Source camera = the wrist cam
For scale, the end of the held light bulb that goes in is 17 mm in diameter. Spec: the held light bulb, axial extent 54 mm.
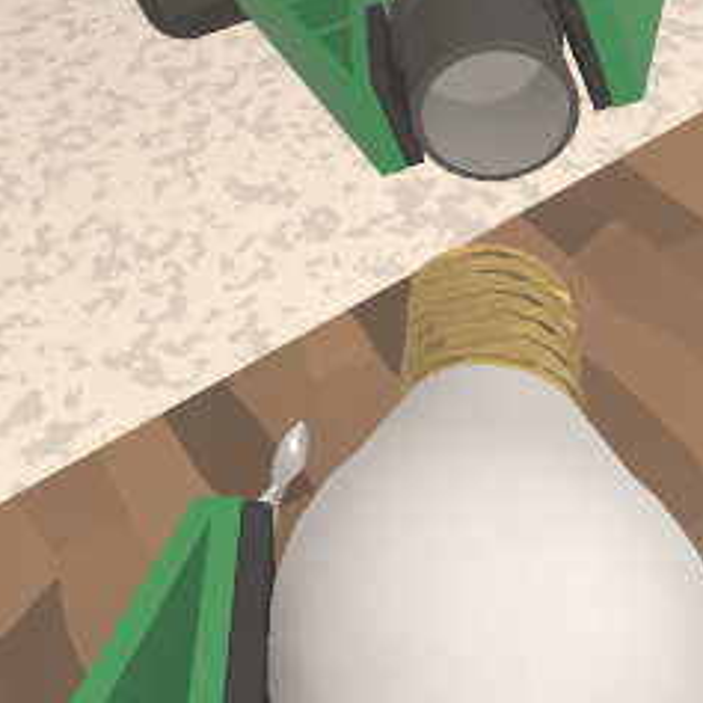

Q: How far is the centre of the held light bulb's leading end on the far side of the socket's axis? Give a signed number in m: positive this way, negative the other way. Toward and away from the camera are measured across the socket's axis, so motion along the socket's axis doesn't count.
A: 0.0053
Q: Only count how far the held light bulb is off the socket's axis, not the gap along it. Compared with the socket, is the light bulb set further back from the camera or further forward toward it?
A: Further back
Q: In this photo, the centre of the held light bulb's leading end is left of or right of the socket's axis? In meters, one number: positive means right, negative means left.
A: -0.0050
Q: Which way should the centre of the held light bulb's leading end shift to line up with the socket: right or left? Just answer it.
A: right
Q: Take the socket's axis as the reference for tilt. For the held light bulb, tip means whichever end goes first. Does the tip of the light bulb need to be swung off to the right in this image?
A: No.
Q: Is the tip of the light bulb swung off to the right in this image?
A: Yes.
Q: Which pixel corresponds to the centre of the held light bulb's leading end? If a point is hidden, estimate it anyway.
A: [489, 303]
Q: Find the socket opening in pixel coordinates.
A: [495, 114]
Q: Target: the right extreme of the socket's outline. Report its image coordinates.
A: [568, 101]
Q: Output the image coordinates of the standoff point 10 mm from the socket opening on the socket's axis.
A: [506, 161]
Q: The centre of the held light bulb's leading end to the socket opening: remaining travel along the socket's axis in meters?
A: 0.0264 m
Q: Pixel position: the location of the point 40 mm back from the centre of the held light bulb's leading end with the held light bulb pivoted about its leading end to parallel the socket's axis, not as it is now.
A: [561, 698]
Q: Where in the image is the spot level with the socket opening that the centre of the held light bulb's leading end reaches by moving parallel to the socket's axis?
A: [462, 157]
